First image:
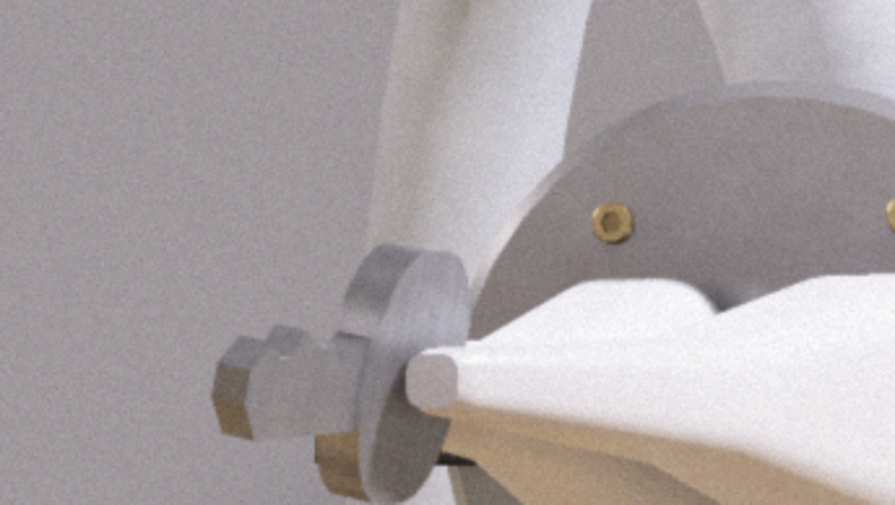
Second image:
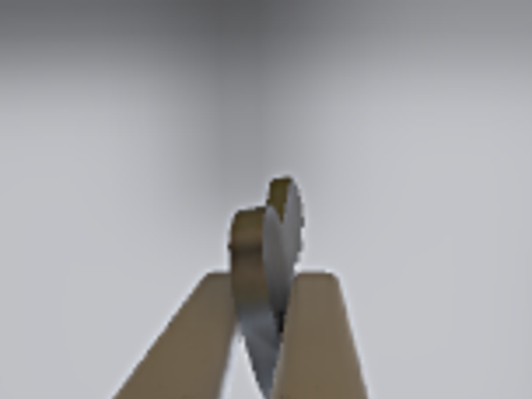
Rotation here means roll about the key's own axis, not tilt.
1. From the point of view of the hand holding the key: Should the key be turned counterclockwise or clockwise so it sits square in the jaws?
clockwise

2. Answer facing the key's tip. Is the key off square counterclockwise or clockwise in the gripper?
clockwise

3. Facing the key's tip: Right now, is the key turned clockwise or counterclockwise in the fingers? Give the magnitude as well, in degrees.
clockwise, 12.4°

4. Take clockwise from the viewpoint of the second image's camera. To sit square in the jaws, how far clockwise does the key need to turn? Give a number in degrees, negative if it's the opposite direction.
12.4
